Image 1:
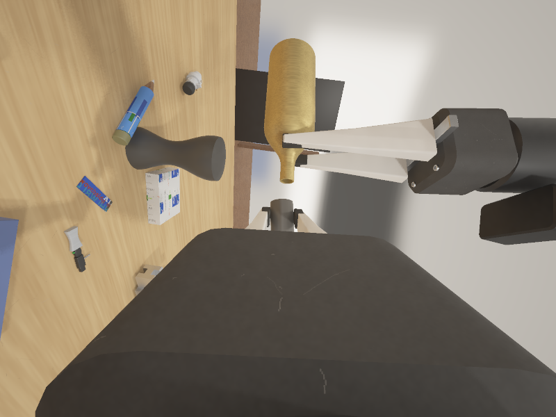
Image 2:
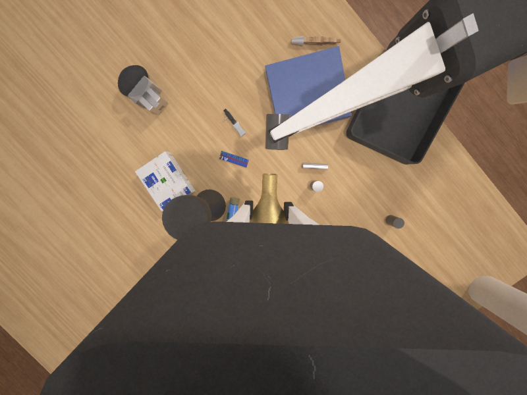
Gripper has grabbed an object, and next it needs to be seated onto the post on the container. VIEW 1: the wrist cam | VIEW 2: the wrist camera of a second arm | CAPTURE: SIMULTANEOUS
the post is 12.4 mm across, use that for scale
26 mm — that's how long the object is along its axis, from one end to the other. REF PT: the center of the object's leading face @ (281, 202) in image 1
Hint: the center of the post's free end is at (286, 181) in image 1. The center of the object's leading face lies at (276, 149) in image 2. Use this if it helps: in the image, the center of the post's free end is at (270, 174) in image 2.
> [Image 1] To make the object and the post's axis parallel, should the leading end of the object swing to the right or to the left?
right
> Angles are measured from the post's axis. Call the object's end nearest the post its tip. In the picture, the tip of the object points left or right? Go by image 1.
left
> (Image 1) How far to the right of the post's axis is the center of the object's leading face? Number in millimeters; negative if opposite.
-3.6
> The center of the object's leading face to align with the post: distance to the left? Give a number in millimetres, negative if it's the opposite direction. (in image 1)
-3.6
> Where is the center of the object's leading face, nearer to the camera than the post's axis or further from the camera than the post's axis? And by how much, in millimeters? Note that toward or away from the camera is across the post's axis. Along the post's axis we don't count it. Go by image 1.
nearer, 4.4 mm
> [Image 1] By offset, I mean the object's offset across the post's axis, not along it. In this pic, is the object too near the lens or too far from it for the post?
Too near
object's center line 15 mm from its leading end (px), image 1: (282, 219)
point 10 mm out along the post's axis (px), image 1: (286, 192)
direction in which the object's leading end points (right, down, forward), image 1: [-0.02, -0.96, 0.27]
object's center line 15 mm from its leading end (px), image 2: (277, 129)
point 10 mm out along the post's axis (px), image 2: (270, 161)
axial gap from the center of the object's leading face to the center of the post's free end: 20.4 mm
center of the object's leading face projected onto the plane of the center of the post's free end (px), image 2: (275, 173)
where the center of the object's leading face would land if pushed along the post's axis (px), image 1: (282, 179)
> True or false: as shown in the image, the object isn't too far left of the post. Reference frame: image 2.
True
